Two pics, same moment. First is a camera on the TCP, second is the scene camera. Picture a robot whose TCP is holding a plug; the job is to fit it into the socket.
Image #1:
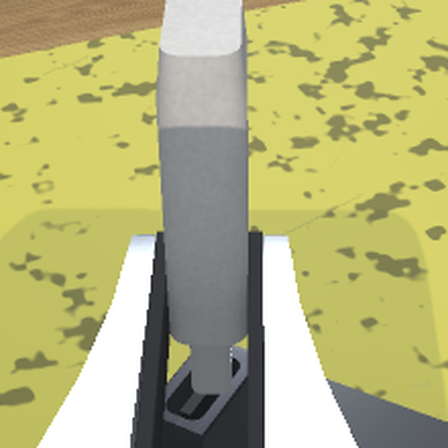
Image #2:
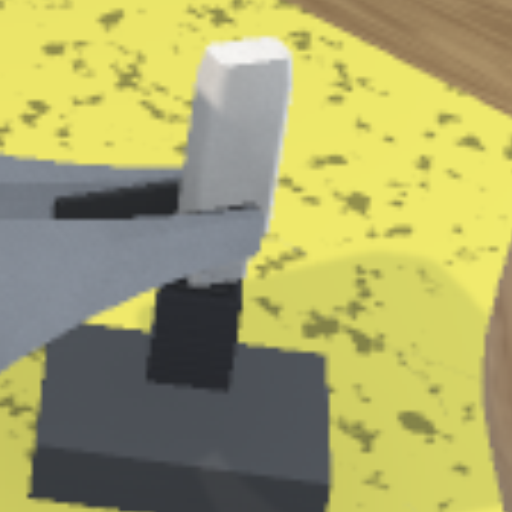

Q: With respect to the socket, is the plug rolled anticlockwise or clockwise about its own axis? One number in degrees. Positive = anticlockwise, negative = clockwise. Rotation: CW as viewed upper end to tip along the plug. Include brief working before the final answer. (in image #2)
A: Across its tip, its midline runs from (186, 280) to (242, 271)
Matched to the socket, that would run from (183, 272) to (246, 280)
So it's rolled about 28° anticlockwise
Answer: 28
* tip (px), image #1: (212, 361)
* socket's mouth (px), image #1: (203, 384)
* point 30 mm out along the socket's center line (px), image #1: (196, 207)
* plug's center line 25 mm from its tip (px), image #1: (207, 214)
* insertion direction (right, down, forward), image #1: [0.00, 0.81, 0.59]
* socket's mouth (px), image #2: (201, 284)
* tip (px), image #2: (214, 276)
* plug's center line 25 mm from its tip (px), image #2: (230, 169)
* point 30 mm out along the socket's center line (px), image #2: (220, 155)
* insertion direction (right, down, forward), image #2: [-0.07, 0.88, 0.46]
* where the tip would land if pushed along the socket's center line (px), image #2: (213, 286)
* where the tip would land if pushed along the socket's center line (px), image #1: (213, 374)

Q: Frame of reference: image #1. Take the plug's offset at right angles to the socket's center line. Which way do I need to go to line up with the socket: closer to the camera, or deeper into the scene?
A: Closer to the camera.

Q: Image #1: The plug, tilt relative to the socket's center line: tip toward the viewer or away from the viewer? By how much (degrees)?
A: 0°
